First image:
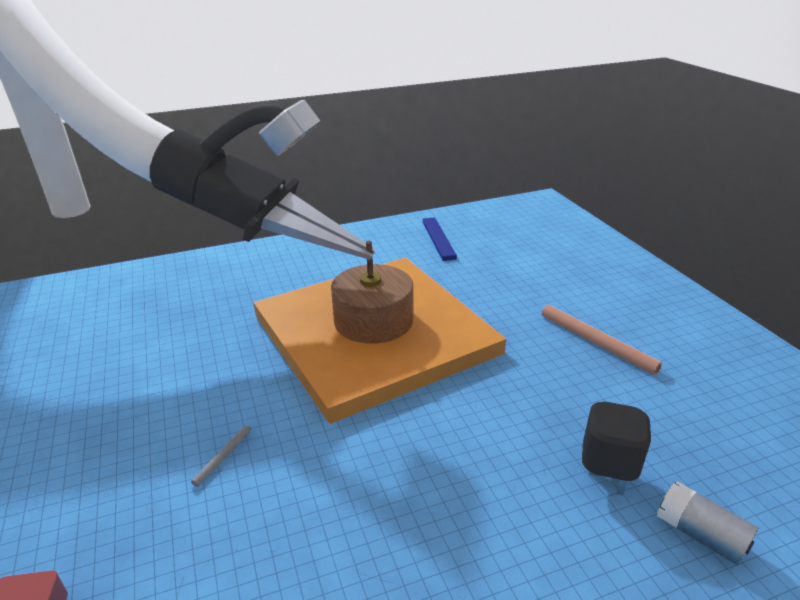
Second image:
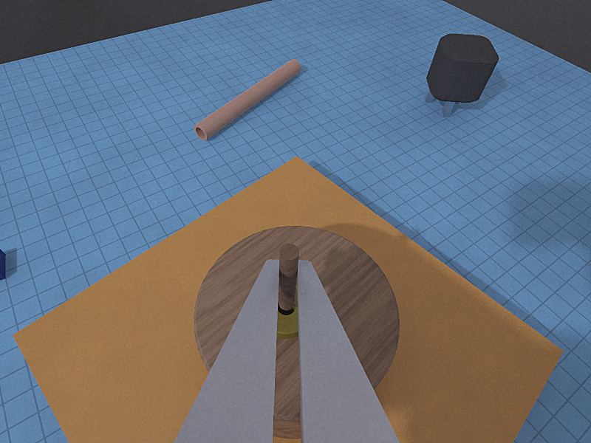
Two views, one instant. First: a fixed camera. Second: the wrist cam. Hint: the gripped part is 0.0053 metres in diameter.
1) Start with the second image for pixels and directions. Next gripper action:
It's lined up and straight, so guide it straight in.
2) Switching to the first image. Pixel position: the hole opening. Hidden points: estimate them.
(370, 276)
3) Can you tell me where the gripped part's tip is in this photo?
(370, 273)
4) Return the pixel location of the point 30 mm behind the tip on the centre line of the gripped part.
(369, 243)
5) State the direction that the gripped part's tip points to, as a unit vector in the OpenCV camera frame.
[0.02, 0.83, 0.55]
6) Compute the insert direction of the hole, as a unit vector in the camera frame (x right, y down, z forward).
[0.02, 0.83, 0.55]
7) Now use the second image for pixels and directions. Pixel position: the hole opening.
(286, 306)
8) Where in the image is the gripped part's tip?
(286, 303)
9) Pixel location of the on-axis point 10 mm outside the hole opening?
(287, 293)
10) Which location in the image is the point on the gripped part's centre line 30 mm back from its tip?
(289, 254)
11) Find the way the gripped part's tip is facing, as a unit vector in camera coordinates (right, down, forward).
[-0.04, 0.61, 0.79]
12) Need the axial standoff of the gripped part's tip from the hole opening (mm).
3 mm
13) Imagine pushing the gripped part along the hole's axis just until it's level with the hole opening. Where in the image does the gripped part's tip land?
(286, 306)
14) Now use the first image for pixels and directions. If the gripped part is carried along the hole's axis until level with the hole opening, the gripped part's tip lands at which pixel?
(370, 276)
